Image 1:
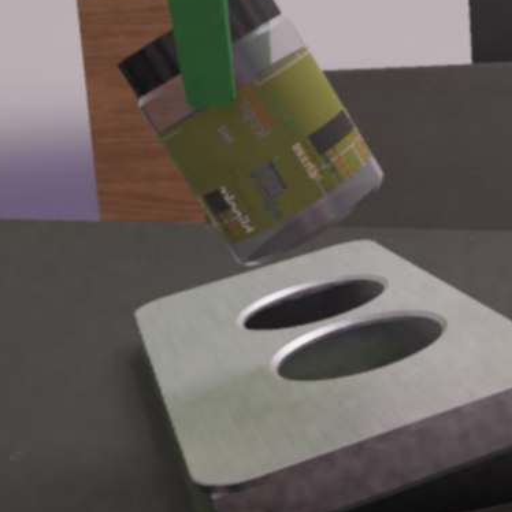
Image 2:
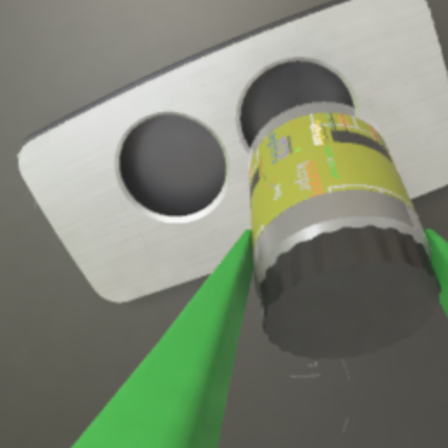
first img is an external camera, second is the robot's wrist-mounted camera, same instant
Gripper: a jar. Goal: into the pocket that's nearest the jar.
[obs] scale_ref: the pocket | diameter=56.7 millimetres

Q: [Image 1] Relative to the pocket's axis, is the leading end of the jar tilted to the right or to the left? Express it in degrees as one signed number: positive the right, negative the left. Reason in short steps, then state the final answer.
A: Leading end at (313, 221)
30 mm back along its center line: (263, 142)
If it were straight, that would be at (289, 131)
The difference has a component of 27.9 px to the left
At about 3.19 px/mm, that's 27.9 / 3.19 = 8.7 mm
Its tail end leans asin(8.7 / 30) = 17° that way, so its leading end points to the right
So: 17
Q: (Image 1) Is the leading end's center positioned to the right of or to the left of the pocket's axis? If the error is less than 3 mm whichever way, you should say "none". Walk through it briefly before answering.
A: Leading end at (313, 221), pocket at (358, 343)
Gap along the axis ≈ 44.2 mm
Pushed straight in, it lands at (346, 349)
Its miss has a component of 13.0 px to the left
Scale that way ≈ 3.03 px/mm
Offset = 13.0 / 3.03 = 4.3 mm
So: Left
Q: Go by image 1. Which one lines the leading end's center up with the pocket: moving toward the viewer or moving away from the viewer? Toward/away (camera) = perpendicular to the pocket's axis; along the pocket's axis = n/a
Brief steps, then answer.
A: Image 1: leading end at (313, 221), pocket at (358, 343)
Image 2: leading end at (317, 158), pocket at (298, 119)
Let g be the gap along the axis, d the offset away from image 1's camera, and s the offset to the right in image 1
s ≈ -4.3 mm
In image 1 it looks 41.2 mm out along the axis: 0.95 g + 0.3 d = 41.2
In image 2 it looks 2.3 mm across the axis (right is positive): -0.99 d + 0.12 s = 2.3
Solving: g = 44.3 mm, d = -2.8 mm
So: Away
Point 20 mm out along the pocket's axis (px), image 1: (344, 286)
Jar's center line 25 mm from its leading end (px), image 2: (327, 202)
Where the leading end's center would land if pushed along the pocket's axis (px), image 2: (305, 126)
